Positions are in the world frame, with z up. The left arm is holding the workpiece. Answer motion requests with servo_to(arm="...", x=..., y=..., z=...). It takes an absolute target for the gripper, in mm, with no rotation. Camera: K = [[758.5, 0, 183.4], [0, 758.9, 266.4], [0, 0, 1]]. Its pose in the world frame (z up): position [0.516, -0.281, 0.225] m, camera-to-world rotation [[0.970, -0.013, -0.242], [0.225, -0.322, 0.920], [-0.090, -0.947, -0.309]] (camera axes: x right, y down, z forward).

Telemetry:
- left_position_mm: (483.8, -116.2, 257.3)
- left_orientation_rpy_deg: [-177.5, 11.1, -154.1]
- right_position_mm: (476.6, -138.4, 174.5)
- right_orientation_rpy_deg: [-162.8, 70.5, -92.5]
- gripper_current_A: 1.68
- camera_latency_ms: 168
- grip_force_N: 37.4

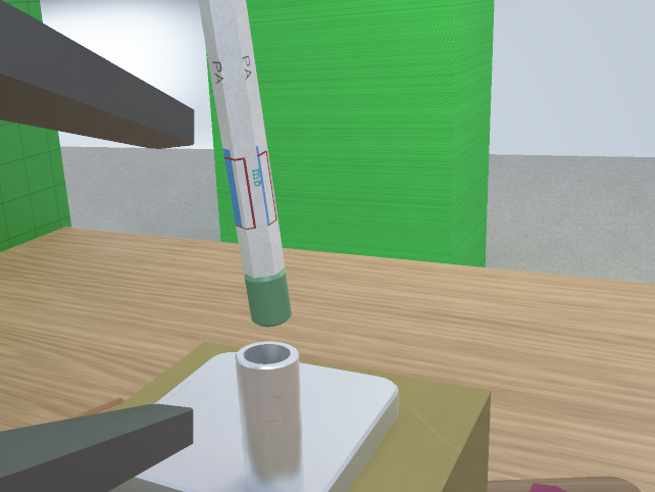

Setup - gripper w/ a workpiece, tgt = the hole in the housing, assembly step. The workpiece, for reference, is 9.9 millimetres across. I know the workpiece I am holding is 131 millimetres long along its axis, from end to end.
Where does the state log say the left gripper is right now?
(483.8, -116.2, 257.3)
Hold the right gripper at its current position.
servo_to(arm="right", x=476.6, y=-138.4, z=174.5)
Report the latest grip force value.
37.4 N
